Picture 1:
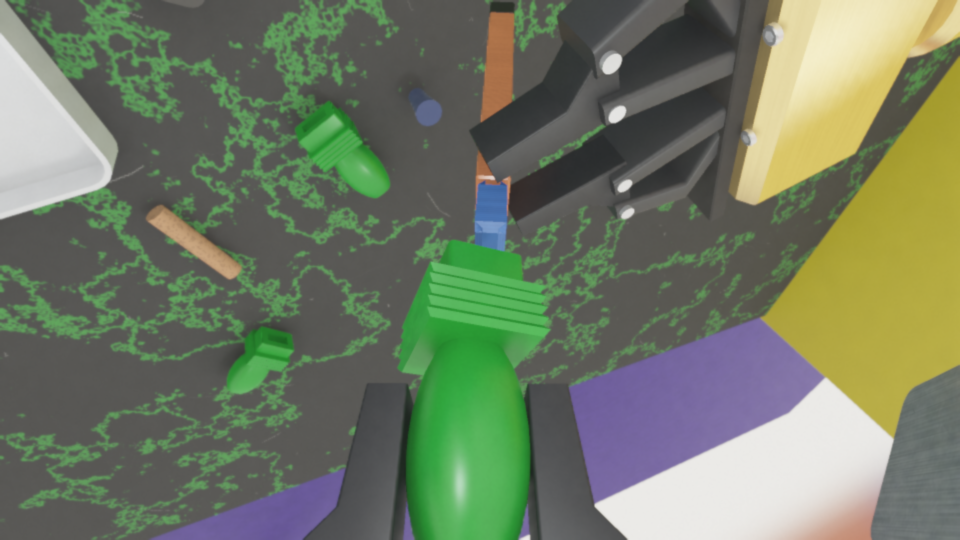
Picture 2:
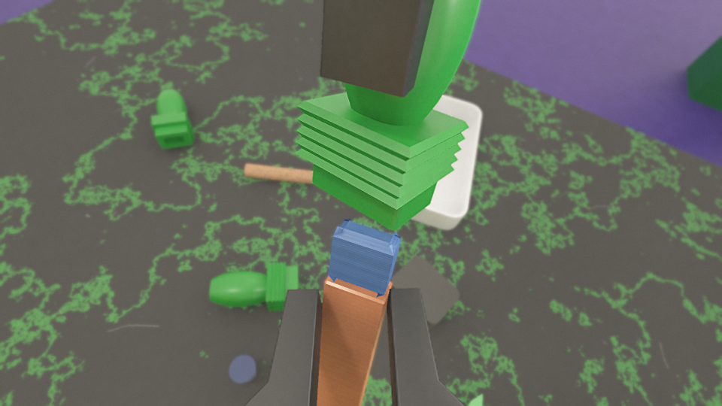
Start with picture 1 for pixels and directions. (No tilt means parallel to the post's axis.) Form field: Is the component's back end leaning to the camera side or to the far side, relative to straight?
The back end leans 2° to the camera side.

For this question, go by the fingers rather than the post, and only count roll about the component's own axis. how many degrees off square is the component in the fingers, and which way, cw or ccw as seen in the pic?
19° cw

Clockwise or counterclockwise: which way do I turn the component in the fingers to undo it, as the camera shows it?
counterclockwise

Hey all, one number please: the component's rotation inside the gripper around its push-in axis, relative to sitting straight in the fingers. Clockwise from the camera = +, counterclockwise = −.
19°

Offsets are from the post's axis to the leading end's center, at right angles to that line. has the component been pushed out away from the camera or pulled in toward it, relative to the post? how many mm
pushed out away from the camera, 2.4 mm

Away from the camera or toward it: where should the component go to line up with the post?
Toward it

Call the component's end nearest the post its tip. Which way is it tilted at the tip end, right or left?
left

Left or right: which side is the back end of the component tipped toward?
Right

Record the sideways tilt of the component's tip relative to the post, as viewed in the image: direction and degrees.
Left, 3°

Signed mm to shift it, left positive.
-4.7 mm

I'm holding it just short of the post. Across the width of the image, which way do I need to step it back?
To the right.

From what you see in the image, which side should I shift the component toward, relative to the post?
The right

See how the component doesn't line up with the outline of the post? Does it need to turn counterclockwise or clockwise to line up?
counterclockwise

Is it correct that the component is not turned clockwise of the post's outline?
No

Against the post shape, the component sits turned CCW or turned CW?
CW
